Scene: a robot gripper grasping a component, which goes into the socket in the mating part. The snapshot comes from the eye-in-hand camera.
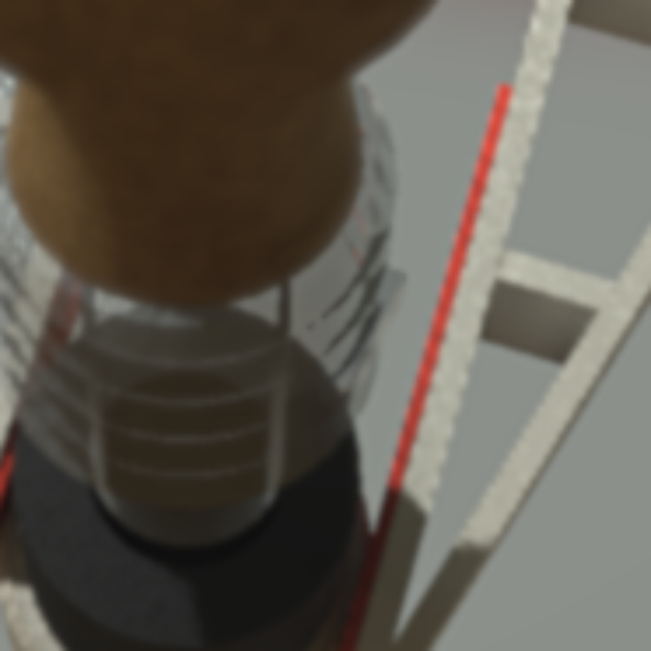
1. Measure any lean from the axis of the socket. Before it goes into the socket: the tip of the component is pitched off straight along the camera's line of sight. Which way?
Toward the lens
